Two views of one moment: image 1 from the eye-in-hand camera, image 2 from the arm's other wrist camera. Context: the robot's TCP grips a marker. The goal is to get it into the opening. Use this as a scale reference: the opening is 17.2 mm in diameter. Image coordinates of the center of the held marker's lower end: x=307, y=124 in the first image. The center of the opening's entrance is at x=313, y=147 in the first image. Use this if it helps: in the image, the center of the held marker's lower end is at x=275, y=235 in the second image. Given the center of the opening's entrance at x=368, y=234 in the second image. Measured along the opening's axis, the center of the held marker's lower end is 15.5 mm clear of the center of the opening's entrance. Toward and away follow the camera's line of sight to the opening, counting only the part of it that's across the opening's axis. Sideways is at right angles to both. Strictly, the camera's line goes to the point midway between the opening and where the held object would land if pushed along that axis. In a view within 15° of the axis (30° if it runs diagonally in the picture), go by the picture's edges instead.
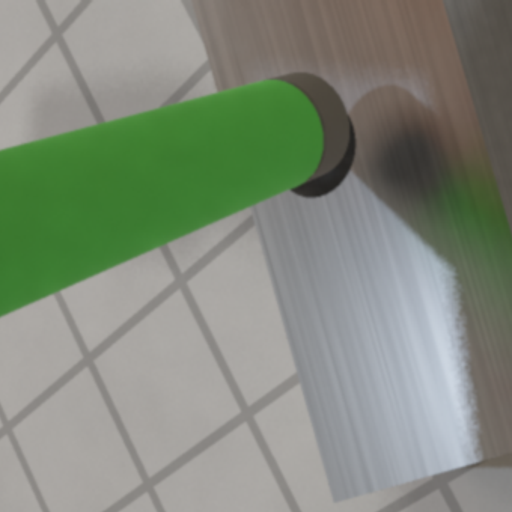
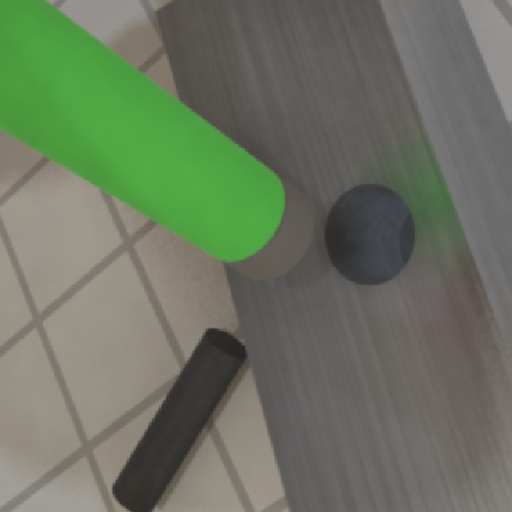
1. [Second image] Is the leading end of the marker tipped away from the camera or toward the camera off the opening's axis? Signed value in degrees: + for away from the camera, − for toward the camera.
-5
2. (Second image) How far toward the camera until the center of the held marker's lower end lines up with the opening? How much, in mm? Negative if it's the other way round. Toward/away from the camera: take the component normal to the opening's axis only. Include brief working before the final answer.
The second image: leading end at x=275, y=235, opening at x=368, y=234
The first image: leading end at x=307, y=124, opening at x=313, y=147
Let g be the gap along the axis, d the offset away from the second image's camera, and s the offset downward in the second image
s ≈ 1.9 mm
In the second image it looks 14.8 mm out along the axis: 0.45 g + 0.89 d - 0.01 s = 14.8
In the first image it looks 1.7 mm out along the axis: 0.56 g - 0.82 d + 0.12 s = 1.7
Solving: g = 15.5 mm, d = 8.8 mm
Answer: 8.8
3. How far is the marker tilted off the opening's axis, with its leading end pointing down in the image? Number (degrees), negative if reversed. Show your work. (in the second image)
Leading end at x=275, y=235
50 mm back along its center line: x=56, y=87
If it were straight, that would be at x=48, y=212
The difference has a component of 127.1 px up in the image
At about 8.25 px/mm, that's 127.1 / 8.25 = 15.4 mm
Its tail end leans asin(15.4 / 50) = 18° that way, so its leading end points down in the image
Answer: 18
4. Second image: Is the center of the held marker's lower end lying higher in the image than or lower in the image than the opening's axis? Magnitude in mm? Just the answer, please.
lower, 1.9 mm
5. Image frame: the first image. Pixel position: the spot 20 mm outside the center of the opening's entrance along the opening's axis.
x=243, y=129
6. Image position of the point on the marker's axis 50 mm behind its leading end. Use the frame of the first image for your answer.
x=102, y=196
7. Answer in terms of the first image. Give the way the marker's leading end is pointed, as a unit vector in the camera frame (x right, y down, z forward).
[0.44, -0.41, 0.80]
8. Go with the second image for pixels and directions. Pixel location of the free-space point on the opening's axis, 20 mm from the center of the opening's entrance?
x=309, y=227
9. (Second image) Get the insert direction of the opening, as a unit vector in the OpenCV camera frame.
[0.54, 0.17, 0.83]
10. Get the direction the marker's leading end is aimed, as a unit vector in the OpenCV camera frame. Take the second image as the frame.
[0.55, 0.46, 0.70]
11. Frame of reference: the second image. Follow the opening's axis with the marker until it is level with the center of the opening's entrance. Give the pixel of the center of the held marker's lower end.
x=322, y=240
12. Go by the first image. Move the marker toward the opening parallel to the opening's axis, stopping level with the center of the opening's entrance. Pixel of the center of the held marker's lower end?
x=357, y=139
